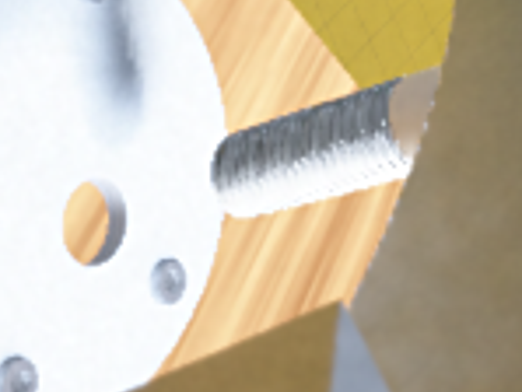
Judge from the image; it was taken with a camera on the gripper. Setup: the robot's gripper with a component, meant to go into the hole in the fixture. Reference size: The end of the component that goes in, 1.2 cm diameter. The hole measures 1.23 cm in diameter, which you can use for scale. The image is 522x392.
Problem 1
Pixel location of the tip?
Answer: [241, 174]
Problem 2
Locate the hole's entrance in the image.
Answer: [95, 221]
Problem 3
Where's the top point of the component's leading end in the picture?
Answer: [237, 132]
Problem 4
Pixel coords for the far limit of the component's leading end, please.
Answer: [272, 171]
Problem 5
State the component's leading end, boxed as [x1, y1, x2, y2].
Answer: [208, 132, 272, 217]
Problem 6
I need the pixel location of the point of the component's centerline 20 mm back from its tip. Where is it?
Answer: [336, 146]
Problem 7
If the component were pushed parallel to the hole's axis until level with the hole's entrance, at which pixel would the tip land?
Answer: [128, 184]
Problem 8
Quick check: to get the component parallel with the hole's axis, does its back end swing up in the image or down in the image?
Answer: down
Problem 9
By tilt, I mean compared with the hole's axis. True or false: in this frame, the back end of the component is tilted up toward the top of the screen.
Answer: True
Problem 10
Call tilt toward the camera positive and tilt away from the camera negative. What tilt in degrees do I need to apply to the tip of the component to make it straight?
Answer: +6°
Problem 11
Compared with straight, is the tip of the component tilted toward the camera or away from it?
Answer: The tip is tilted 6° away from the camera.
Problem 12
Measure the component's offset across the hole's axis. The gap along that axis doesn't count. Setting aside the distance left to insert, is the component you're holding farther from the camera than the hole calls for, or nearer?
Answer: Farther
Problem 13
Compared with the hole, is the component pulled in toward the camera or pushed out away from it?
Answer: Pushed out
